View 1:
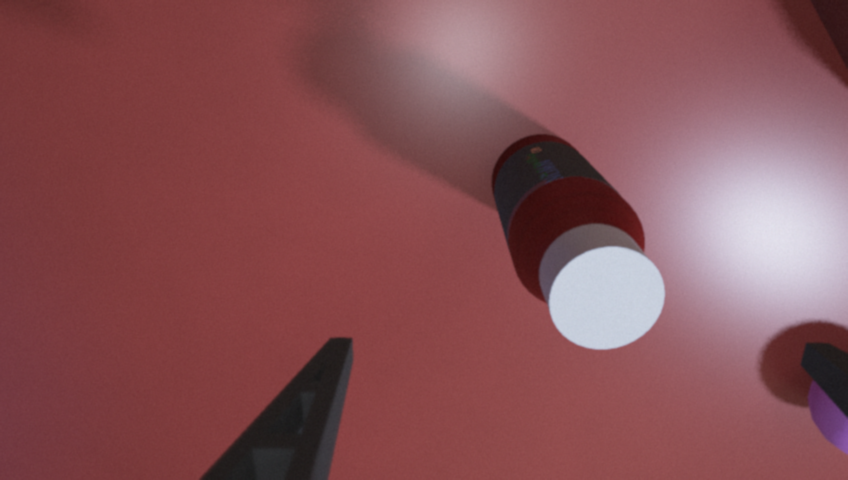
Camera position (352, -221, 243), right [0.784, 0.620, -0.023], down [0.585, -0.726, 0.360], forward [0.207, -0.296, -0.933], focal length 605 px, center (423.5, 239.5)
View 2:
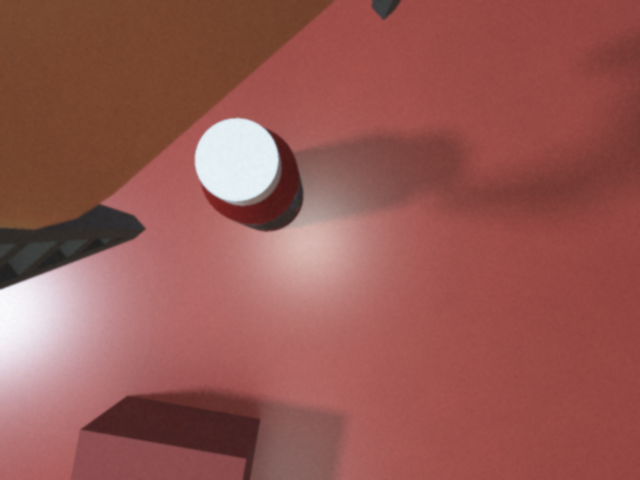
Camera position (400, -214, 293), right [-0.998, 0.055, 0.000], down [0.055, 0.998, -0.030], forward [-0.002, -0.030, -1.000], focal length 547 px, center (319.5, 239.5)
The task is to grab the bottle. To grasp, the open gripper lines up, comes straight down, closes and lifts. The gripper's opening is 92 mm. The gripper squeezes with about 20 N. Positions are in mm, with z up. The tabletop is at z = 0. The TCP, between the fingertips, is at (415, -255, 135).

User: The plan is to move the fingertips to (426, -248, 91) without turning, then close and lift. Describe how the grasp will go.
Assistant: It's held firmly, and lifts cleanly.

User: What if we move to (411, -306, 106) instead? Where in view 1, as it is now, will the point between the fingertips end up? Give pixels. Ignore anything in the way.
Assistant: (411, 410)

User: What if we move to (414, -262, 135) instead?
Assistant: (550, 369)

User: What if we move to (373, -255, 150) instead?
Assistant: (409, 260)

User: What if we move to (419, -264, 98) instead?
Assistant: (534, 309)
